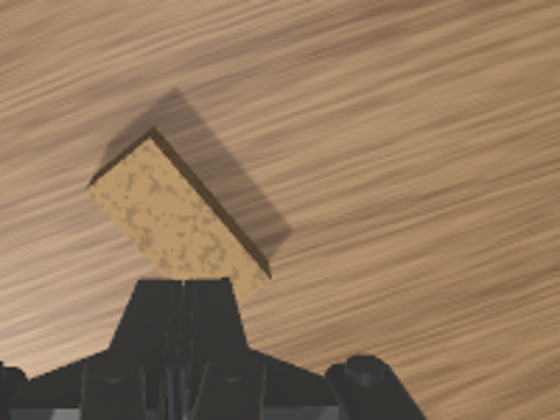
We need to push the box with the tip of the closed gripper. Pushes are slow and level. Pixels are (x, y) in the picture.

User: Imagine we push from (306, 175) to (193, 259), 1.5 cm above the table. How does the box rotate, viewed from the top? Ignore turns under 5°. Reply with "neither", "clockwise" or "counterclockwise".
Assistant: clockwise
